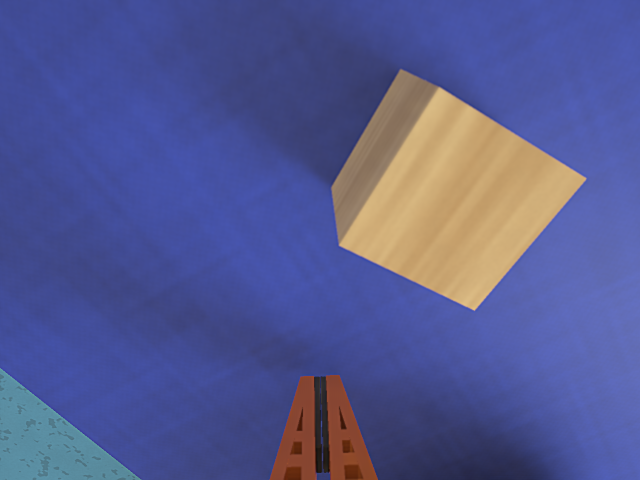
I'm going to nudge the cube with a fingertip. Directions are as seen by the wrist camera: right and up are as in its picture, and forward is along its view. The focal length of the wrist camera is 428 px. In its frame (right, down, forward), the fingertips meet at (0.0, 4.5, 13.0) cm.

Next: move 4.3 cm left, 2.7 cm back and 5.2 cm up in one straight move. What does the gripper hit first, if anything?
Nothing

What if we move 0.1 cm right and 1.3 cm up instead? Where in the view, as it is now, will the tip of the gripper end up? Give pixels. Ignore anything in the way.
(325, 345)
